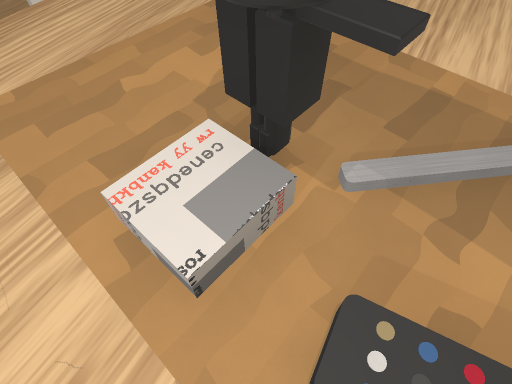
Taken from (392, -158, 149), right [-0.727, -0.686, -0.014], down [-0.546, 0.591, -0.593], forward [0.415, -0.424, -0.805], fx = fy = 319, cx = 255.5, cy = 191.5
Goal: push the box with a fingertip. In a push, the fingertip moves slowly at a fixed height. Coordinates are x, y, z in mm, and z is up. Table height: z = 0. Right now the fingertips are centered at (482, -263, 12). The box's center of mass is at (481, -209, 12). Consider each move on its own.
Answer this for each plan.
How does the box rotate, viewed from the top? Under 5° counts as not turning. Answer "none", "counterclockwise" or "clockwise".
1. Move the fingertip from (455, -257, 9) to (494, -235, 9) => counterclockwise
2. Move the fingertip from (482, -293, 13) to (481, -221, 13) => none
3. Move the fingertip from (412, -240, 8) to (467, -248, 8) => counterclockwise
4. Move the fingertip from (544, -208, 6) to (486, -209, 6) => none
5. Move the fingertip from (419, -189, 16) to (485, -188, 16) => clockwise
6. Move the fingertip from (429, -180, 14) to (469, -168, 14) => clockwise
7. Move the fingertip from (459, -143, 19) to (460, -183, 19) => counterclockwise
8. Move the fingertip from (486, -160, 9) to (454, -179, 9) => counterclockwise
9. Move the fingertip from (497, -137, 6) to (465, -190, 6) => counterclockwise
